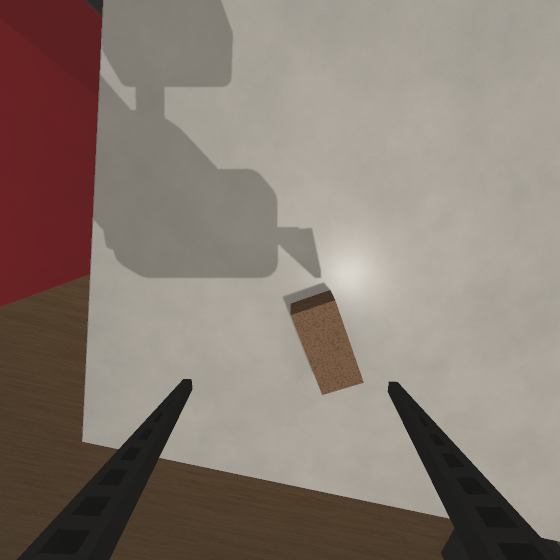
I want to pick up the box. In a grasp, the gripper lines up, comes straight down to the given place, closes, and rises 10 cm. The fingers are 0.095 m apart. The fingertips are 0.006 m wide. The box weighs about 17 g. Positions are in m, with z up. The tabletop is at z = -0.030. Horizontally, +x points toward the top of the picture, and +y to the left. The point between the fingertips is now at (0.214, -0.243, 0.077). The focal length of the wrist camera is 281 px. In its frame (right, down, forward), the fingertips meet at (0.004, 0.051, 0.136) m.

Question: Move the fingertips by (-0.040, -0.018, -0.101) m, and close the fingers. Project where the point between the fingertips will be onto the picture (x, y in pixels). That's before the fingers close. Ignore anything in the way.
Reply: (309, 352)

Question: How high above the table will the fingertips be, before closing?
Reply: 0.006 m

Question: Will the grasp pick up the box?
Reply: Yes

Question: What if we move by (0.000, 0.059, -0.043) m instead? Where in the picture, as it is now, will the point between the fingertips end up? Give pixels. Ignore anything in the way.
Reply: (197, 340)

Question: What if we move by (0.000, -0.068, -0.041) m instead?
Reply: (399, 345)

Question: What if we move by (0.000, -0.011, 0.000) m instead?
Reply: (311, 385)

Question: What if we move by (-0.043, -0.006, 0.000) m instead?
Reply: (299, 456)
